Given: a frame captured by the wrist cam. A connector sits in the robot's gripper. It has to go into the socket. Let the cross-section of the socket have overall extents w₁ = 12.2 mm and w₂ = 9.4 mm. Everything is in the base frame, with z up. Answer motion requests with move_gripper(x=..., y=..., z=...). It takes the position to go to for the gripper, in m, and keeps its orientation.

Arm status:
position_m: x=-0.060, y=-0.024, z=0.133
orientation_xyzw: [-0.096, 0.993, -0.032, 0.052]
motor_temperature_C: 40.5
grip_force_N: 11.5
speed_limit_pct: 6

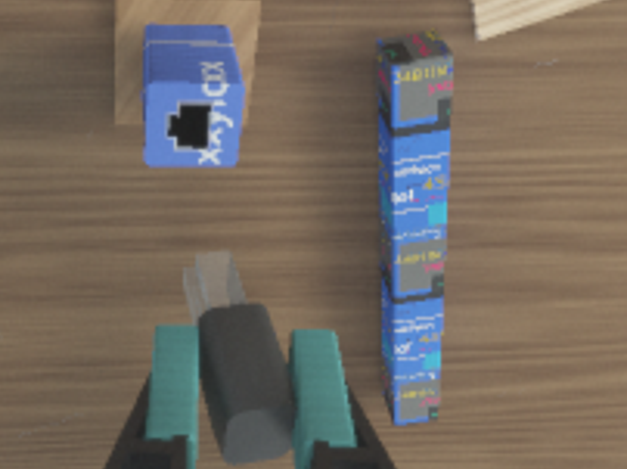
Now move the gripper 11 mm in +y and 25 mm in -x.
move_gripper(x=-0.085, y=-0.013, z=0.133)
